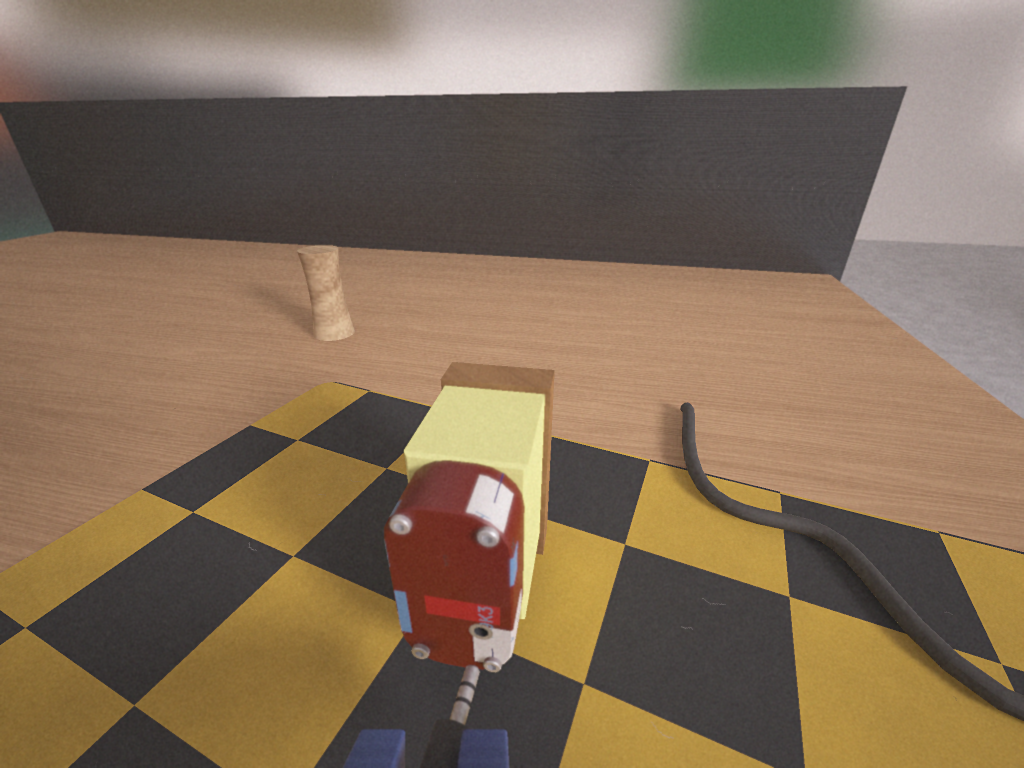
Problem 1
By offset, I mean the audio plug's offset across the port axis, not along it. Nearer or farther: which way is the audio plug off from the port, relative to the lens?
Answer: Farther

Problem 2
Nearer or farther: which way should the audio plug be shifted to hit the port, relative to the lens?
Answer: Nearer

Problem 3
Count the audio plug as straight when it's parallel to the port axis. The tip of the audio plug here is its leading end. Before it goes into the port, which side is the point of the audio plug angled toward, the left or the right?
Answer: It's angled toward the right.

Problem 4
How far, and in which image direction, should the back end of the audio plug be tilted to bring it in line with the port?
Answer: 2° to the right
